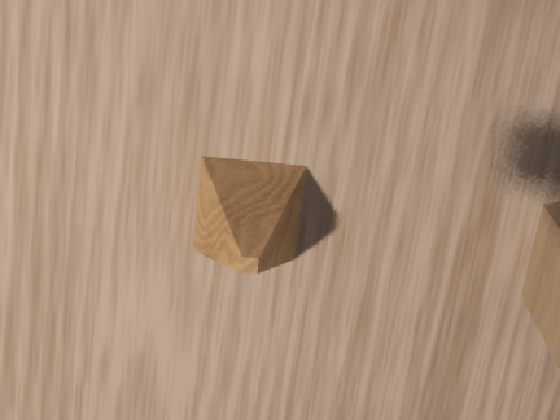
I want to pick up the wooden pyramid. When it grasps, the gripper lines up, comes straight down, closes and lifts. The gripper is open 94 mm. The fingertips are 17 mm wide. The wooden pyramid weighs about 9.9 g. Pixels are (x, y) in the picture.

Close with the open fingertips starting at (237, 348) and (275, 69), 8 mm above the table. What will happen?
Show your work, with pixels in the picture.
Way in: clear.
The fingers overlap it by 32 mm from their tips.
Width at the pads: 26 mm
Once gripped, the pads press on it about 20° from head-on.
Weight: about 9.9 g
Center of mass: (249, 224), 2 mm horizontally from the middle of where it's gripped
The pads can hold that.
Answer: It's held firmly, and lifts cleanly.
